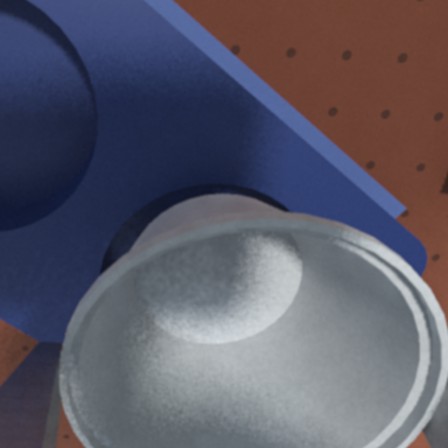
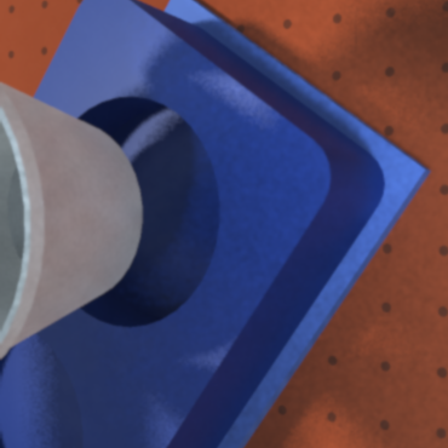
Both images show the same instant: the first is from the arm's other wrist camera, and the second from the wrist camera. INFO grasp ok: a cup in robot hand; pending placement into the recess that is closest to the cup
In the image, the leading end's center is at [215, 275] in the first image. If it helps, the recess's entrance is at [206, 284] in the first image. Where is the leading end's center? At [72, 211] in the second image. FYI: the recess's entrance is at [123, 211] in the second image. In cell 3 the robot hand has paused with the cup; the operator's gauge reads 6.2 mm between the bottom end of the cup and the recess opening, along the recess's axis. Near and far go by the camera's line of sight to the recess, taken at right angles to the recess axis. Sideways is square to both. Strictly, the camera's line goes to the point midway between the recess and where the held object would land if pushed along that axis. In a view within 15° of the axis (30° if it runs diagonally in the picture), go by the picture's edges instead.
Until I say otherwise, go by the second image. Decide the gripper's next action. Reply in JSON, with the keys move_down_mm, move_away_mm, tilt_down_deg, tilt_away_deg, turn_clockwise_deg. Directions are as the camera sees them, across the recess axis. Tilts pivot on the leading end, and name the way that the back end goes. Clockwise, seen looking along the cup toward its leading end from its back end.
{"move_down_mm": -0.1, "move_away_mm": -5.9, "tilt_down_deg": -2, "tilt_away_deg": 0, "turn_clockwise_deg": 0}
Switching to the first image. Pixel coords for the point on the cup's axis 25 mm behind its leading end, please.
[241, 370]
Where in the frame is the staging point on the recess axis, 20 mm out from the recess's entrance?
[226, 350]
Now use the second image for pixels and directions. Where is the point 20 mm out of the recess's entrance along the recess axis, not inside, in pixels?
[27, 210]
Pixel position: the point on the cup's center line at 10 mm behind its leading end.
[22, 213]
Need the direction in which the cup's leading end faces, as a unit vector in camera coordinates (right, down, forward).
[0.36, -0.04, 0.93]
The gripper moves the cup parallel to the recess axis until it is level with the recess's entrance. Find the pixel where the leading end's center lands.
[99, 211]
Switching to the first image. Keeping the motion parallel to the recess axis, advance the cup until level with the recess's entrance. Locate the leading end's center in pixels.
[209, 258]
